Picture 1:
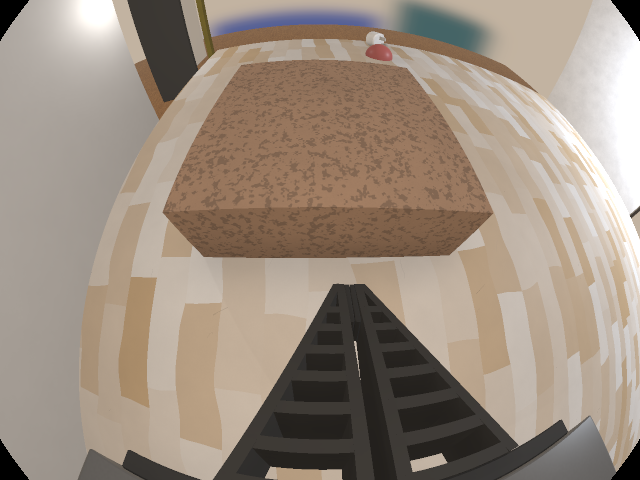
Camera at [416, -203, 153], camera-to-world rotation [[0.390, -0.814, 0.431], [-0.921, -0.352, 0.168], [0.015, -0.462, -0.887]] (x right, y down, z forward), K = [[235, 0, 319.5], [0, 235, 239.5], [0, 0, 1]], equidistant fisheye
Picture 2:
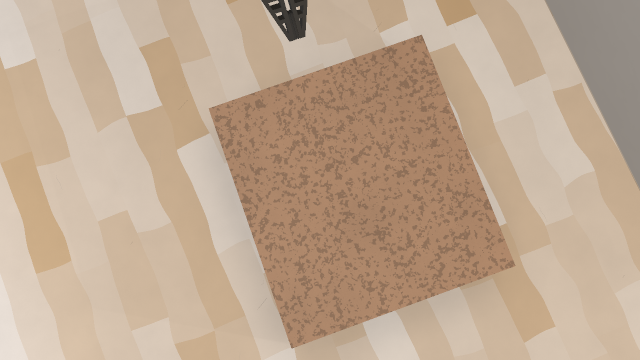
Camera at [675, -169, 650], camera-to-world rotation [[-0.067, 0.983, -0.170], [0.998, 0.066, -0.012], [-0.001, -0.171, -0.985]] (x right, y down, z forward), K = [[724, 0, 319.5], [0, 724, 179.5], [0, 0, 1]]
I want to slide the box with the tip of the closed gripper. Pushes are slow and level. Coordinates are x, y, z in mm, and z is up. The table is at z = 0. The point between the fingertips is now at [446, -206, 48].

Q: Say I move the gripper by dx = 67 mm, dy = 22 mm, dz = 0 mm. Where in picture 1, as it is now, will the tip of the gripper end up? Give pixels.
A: [351, 178]

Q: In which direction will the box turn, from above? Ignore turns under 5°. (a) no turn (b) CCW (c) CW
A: a
